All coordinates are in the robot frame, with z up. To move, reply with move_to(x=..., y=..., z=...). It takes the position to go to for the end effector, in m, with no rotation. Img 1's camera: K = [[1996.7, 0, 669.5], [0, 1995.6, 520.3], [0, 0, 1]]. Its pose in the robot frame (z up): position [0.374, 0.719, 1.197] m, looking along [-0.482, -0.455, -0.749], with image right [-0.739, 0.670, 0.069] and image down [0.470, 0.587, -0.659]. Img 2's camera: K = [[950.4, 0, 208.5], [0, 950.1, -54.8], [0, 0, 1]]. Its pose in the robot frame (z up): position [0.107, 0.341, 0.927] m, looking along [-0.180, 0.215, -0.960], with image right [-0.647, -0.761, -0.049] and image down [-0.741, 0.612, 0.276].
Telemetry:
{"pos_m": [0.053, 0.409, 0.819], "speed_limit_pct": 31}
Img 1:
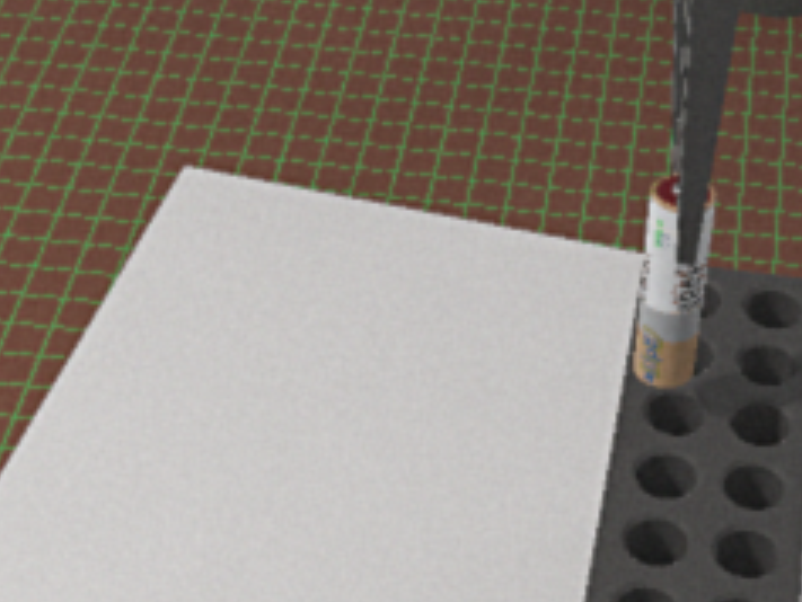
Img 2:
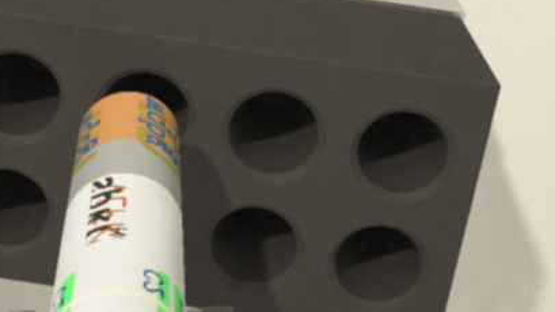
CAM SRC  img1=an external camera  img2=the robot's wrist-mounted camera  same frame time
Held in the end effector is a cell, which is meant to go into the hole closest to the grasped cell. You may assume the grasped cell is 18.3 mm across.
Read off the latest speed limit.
31%
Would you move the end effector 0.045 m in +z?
move_to(x=0.053, y=0.409, z=0.864)
